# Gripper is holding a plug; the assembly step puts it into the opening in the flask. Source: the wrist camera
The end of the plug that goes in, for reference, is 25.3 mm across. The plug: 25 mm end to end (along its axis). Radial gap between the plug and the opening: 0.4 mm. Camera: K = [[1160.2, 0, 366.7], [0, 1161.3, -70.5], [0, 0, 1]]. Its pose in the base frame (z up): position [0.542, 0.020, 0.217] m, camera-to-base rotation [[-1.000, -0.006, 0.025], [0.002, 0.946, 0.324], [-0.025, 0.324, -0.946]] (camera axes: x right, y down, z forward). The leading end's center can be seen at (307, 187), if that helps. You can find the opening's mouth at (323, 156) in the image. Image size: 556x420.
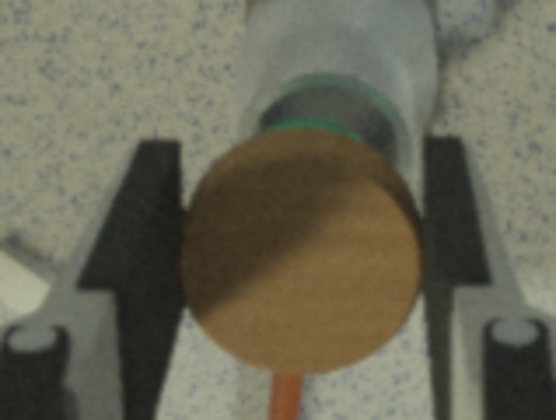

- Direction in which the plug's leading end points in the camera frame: [0.00, -0.24, 0.97]
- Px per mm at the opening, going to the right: 5.8
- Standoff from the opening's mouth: 12.3 mm
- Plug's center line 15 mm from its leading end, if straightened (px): (300, 230)
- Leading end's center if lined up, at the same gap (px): (319, 187)
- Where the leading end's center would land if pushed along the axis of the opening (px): (313, 156)

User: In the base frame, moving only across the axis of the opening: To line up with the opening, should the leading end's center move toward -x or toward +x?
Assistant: -x

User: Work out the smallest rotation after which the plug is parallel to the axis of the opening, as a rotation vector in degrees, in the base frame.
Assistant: [1, 2, 0]

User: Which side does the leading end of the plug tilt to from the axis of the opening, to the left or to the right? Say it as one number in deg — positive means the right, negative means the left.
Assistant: -1.8

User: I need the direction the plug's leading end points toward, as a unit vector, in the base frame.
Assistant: [0.03, 0.09, -1.00]
